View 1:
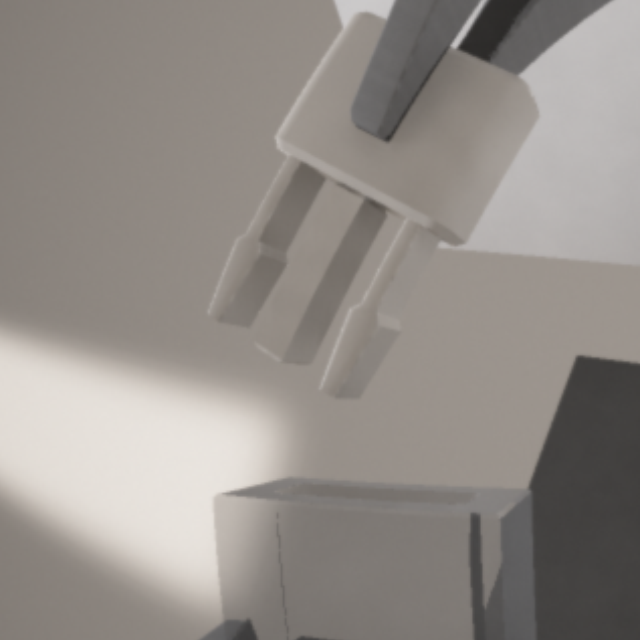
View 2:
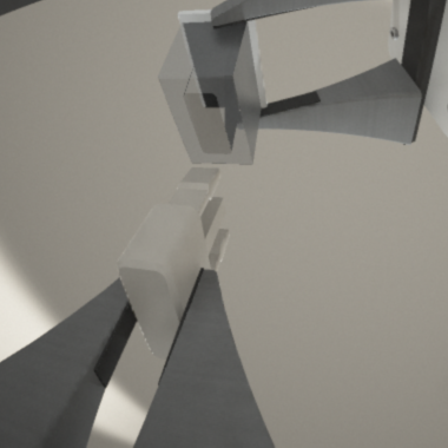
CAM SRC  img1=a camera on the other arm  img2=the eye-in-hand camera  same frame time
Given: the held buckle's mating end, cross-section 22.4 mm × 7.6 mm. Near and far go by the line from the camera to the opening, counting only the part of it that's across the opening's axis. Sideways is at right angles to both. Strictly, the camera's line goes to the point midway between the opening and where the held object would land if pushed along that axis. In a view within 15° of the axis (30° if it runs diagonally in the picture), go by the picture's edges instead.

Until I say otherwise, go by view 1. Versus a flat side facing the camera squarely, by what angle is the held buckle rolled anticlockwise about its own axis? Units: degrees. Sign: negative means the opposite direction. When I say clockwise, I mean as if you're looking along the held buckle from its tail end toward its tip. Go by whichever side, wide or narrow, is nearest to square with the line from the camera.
-28
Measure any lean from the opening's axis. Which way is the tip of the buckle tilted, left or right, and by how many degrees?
Left, 25 degrees
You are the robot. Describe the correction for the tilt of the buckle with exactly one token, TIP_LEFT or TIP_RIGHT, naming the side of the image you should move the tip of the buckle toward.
TIP_RIGHT
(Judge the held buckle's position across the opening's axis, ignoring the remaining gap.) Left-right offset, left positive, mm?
11.1 mm
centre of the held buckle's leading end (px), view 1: (281, 356)
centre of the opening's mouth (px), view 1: (376, 493)
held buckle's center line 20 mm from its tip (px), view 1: (359, 203)
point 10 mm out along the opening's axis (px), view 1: (374, 405)
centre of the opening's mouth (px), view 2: (208, 125)
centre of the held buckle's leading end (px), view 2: (210, 203)
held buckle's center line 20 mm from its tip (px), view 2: (187, 251)
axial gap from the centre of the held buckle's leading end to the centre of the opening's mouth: 15.3 mm
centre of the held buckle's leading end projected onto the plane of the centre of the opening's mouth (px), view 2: (219, 155)
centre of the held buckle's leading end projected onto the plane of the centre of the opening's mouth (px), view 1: (282, 487)
